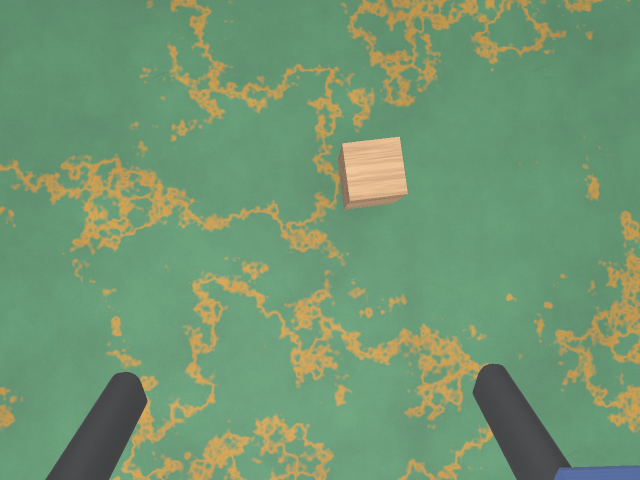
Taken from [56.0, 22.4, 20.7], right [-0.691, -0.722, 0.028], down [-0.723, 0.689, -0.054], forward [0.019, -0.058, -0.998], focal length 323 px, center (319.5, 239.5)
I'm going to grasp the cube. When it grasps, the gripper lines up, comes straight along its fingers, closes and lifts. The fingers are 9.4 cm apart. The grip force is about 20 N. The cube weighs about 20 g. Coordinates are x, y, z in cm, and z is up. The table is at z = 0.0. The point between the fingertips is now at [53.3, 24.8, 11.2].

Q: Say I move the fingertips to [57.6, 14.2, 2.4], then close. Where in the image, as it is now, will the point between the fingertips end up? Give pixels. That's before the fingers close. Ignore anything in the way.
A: [394, 139]

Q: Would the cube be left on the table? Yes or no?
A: No

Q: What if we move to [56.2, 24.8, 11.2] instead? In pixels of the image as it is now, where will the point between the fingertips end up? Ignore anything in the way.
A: [244, 311]

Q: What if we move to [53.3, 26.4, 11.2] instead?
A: [272, 422]

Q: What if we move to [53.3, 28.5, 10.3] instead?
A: [224, 458]
